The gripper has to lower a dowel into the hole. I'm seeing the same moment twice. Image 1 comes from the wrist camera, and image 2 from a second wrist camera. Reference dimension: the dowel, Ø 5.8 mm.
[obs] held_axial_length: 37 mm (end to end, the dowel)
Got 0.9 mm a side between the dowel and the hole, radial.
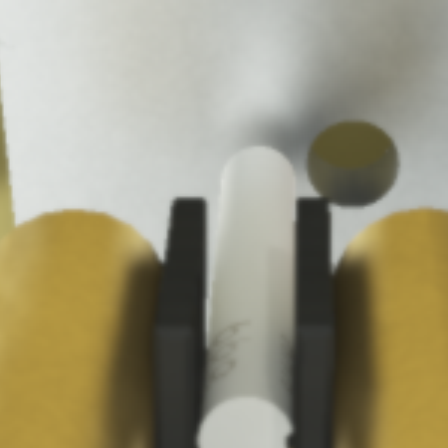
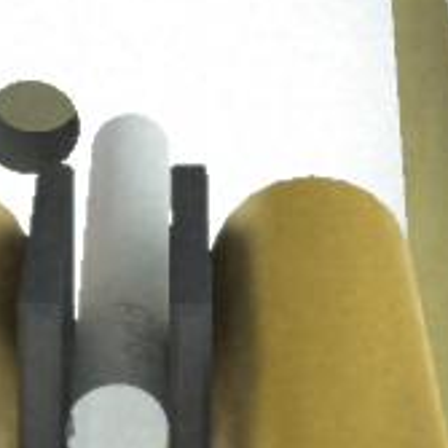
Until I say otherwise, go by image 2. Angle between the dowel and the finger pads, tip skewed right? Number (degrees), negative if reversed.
0
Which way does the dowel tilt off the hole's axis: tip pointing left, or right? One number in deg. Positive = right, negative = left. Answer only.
0
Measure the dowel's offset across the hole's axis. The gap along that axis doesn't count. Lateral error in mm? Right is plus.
7.5 mm
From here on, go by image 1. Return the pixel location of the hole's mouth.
[352, 164]
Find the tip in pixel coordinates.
[258, 181]
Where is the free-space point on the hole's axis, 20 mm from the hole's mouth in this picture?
[359, 282]
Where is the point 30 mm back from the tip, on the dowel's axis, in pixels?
[248, 379]
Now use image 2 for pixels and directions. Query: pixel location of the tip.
[130, 149]
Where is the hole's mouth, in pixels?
[30, 127]
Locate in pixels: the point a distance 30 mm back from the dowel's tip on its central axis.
[120, 365]
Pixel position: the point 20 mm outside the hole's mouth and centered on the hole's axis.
[10, 255]
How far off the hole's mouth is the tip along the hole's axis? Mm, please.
3.5 mm
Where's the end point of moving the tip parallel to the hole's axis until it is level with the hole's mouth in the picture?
[131, 129]
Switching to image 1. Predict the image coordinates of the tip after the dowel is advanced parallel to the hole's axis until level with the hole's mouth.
[259, 162]
